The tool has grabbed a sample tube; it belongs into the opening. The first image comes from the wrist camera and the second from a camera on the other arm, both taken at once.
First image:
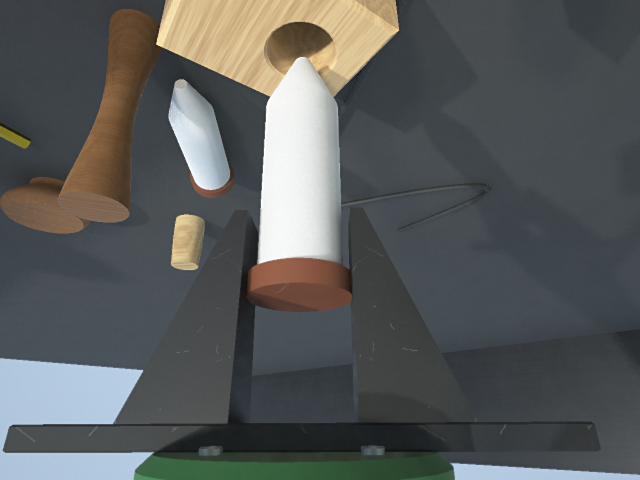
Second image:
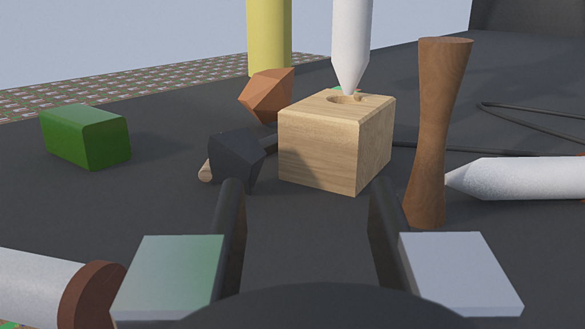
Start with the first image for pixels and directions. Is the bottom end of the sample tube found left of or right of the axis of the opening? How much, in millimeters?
right, 0.7 mm
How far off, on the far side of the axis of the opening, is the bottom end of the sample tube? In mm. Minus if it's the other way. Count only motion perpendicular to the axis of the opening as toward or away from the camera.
1.4
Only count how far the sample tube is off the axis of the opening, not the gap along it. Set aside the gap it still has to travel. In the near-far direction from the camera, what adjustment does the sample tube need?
Move it nearer the camera.
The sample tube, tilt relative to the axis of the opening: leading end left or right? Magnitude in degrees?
left, 0.1°
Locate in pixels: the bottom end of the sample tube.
(302, 63)
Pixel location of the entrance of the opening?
(301, 54)
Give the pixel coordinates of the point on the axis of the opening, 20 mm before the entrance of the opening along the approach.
(300, 96)
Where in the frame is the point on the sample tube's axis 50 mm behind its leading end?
(301, 180)
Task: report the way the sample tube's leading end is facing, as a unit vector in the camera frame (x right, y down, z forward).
[-0.01, -0.91, 0.41]
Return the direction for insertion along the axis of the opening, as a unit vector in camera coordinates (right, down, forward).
[-0.01, -0.91, 0.41]
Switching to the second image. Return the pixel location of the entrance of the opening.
(346, 99)
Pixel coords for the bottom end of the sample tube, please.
(348, 94)
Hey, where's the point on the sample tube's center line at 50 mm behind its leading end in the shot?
(352, 15)
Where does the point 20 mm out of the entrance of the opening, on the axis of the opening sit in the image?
(347, 69)
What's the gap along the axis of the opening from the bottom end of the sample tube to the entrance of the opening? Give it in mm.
3.1 mm
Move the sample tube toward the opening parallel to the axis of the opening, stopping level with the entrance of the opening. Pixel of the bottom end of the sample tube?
(348, 98)
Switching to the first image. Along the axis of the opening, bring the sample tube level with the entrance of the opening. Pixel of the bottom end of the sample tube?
(303, 57)
